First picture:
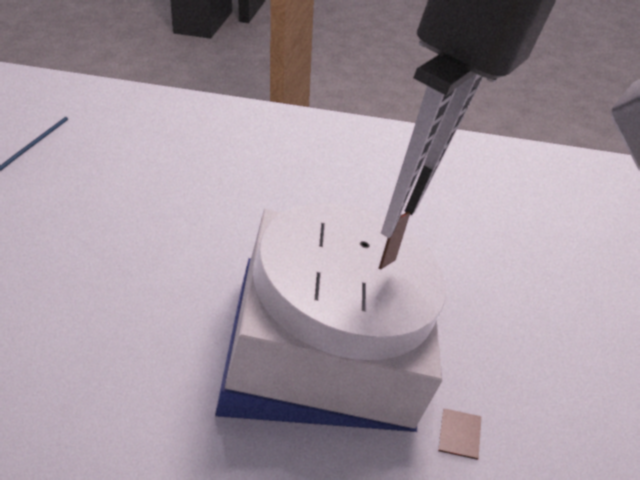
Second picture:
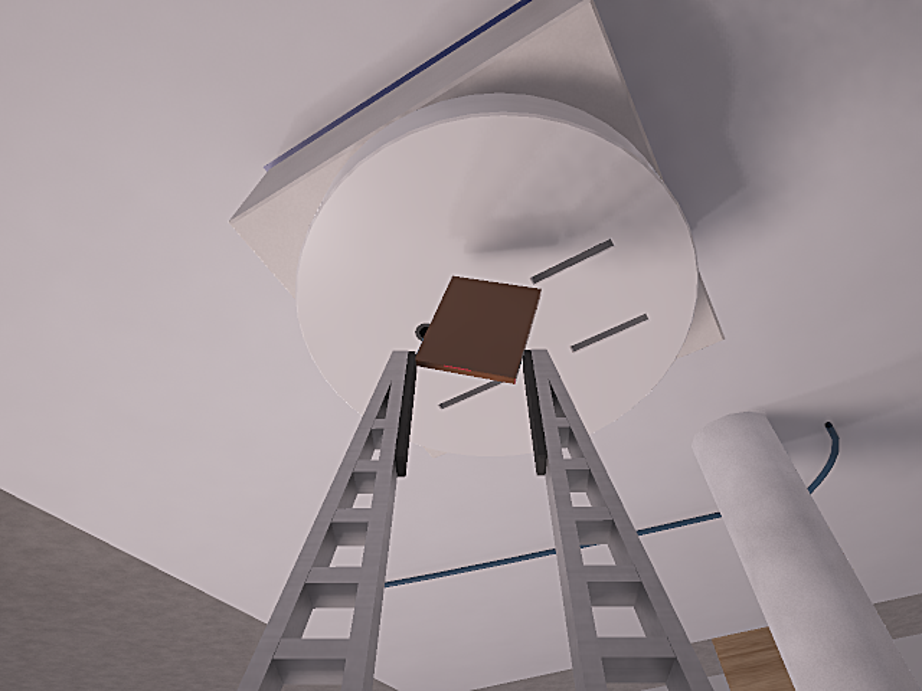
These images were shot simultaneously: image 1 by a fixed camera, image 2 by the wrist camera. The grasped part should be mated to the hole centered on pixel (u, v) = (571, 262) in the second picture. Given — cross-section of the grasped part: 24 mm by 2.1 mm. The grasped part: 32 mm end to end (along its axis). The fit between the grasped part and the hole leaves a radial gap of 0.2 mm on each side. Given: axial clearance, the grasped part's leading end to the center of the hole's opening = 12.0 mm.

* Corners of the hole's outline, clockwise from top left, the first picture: (362, 282), (366, 283), (365, 311), (361, 310)
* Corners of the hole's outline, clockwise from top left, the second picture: (530, 278), (610, 239), (614, 246), (534, 284)
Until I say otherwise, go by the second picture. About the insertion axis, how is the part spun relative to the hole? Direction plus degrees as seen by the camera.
CW 29.1°
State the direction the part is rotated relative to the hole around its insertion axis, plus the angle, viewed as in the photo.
clockwise, 29.1°
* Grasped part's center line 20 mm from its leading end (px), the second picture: (476, 336)
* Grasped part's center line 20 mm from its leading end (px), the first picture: (396, 234)
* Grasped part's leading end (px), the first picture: (387, 264)
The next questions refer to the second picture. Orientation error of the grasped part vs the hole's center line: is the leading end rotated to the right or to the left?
Right
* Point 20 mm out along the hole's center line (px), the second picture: (583, 299)
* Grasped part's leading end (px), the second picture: (496, 284)
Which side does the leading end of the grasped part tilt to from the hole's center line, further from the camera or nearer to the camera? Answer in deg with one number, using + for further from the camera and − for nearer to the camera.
-6.0
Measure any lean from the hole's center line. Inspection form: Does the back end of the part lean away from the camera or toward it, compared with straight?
The back end leans 6.0° away from the camera.
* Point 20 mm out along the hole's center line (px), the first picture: (374, 272)
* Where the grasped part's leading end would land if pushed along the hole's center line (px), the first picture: (381, 279)
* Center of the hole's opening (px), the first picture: (363, 296)
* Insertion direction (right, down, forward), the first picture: [-0.25, 0.74, 0.63]
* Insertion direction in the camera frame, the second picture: [0.00, -0.58, 0.81]
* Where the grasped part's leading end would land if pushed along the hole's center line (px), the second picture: (494, 263)
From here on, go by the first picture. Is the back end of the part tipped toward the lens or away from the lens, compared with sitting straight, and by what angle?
Away from the lens, 17.9°
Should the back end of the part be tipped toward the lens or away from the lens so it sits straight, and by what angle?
Toward the lens, 17.9°
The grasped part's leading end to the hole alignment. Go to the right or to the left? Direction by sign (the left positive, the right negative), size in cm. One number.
0.53
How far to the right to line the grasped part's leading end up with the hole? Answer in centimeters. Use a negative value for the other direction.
-0.53
